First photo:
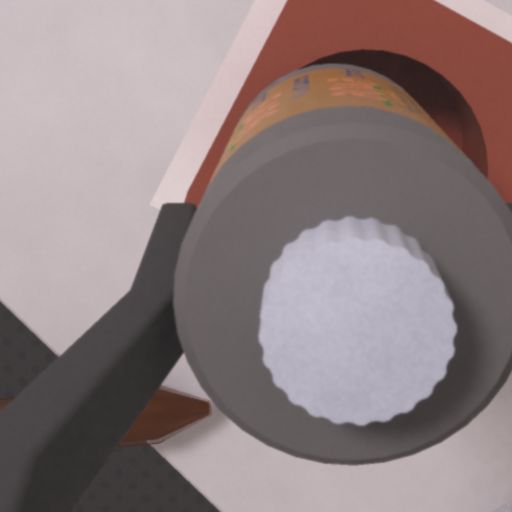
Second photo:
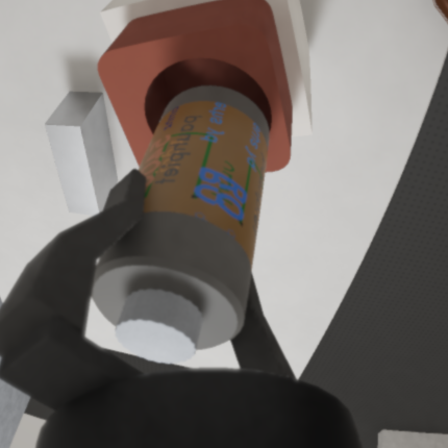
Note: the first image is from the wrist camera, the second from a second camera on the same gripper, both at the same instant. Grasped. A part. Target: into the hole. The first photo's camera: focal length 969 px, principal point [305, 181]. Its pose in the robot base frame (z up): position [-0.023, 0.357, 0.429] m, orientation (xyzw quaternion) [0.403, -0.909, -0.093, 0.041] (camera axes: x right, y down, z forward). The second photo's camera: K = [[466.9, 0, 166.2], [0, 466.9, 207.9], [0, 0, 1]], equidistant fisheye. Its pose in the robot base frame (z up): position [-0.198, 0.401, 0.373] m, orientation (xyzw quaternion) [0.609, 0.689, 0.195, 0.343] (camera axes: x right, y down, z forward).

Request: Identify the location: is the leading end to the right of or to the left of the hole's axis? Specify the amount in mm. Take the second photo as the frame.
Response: 6.1 mm right
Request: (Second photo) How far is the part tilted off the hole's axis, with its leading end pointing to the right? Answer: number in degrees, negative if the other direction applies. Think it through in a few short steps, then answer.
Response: Leading end at [215, 131]
50 mm back along its center line: [196, 198]
If it were straight, that would be at [196, 198]
The difference has a component of 0.0 px to the left
At about 2.39 px/mm, that's 0.0 / 2.39 = 0.0 mm
Its tail end leans asin(0.0 / 50) = 0° that way
Answer: 0
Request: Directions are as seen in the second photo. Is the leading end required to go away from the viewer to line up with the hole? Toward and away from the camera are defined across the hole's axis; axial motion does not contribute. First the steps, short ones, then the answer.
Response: Leading end at [215, 131], hole at [206, 116]
Gap along the axis ≈ 2.0 mm
Pushed straight in, it lands at [215, 129]
Its miss has a component of 9.8 px away from the viewer
Scale that way ≈ 1.64 px/mm
Offset = 9.8 / 1.64 = 6.0 mm
Answer: No
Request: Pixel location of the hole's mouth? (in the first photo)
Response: [364, 173]
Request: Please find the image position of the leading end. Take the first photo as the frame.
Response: [333, 168]
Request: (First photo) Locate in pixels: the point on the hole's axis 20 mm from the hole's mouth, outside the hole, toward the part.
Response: [369, 189]
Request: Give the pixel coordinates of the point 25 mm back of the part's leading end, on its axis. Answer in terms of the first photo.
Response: [336, 188]
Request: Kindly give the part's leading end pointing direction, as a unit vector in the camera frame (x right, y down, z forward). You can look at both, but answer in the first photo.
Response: [0.00, -0.20, 0.98]
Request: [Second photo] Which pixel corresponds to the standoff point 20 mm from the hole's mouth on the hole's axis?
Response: [199, 139]
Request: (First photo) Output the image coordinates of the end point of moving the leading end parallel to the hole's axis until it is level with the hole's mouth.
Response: [332, 167]
